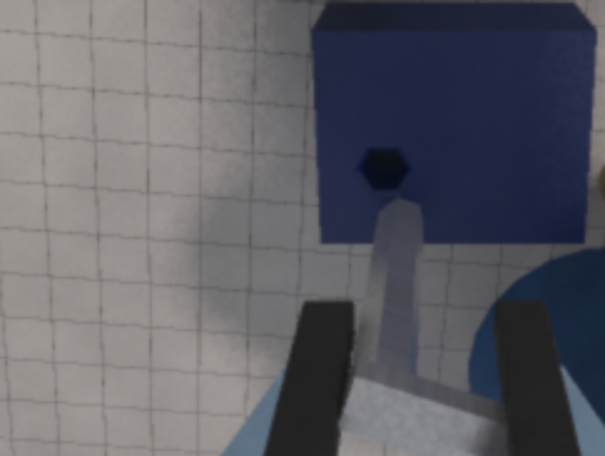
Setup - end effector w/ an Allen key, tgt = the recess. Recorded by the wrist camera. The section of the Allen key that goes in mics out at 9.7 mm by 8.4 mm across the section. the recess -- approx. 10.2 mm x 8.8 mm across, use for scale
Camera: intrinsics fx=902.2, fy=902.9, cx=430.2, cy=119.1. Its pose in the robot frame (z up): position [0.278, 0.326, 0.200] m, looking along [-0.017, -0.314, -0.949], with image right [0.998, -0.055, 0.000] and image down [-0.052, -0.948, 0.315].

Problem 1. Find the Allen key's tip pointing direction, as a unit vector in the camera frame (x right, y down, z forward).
[0.01, -0.27, 0.96]
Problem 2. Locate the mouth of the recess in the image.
(384, 172)
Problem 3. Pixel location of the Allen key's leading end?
(401, 218)
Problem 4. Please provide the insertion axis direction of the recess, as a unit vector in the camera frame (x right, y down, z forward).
[0.00, -0.31, 0.95]
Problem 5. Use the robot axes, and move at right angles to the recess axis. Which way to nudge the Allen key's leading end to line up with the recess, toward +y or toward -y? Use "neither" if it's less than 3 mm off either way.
+y
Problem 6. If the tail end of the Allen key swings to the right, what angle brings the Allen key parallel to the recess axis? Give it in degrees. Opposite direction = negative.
1
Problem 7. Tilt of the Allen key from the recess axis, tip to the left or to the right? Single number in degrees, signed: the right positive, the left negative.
1
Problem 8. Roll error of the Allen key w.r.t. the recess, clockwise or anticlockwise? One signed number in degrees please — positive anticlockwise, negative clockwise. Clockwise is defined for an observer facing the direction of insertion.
-20
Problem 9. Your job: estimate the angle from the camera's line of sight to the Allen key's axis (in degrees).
22°
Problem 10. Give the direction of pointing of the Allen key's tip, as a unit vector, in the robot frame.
[0.01, -0.05, -1.00]
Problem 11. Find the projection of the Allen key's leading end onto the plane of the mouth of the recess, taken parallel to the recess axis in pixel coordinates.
(401, 217)
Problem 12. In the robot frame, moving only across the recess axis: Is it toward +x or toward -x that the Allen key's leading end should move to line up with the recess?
-x
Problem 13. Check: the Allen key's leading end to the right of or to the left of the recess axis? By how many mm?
Right, 4 mm
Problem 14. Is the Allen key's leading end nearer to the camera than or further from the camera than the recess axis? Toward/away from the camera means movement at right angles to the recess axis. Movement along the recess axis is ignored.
Further
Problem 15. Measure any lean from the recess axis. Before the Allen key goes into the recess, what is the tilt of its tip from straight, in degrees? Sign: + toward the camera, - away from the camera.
-3°
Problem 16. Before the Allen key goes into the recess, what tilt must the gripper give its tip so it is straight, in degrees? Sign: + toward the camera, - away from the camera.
+3°
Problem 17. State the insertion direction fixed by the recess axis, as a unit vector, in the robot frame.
[0.00, 0.00, -1.00]
